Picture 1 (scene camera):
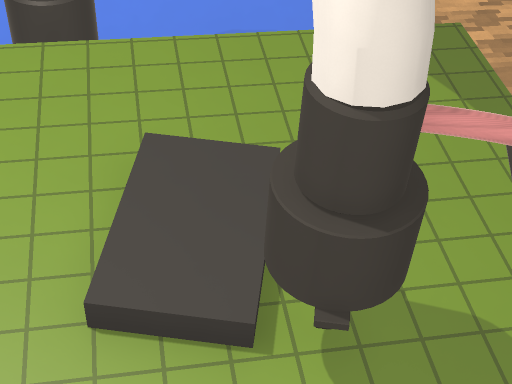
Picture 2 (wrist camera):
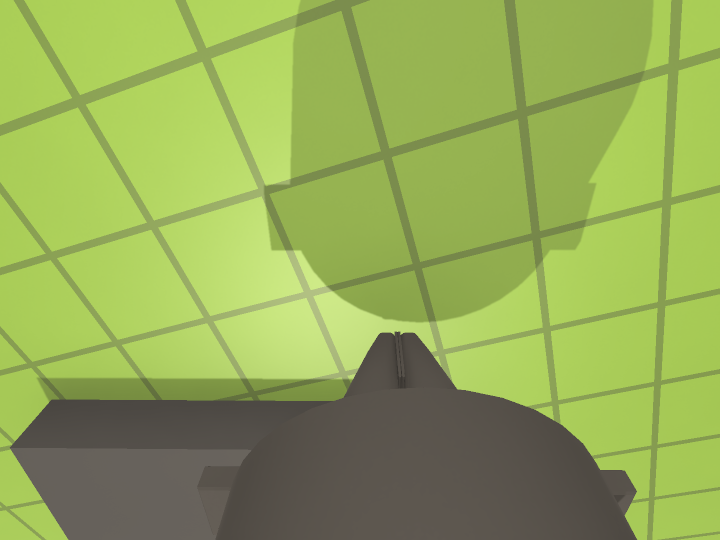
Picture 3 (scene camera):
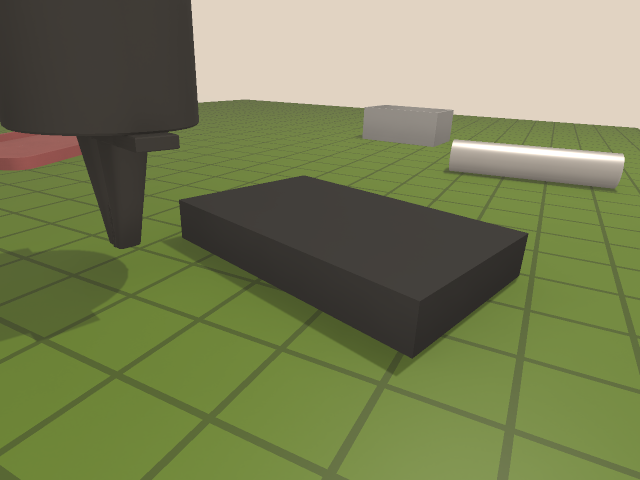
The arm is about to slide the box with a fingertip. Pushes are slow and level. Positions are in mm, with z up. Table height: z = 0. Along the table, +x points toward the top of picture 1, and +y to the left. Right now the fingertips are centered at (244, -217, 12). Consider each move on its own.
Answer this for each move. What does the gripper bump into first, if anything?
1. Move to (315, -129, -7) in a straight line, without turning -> The box
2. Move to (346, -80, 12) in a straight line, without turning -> The box
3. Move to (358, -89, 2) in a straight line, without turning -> The box
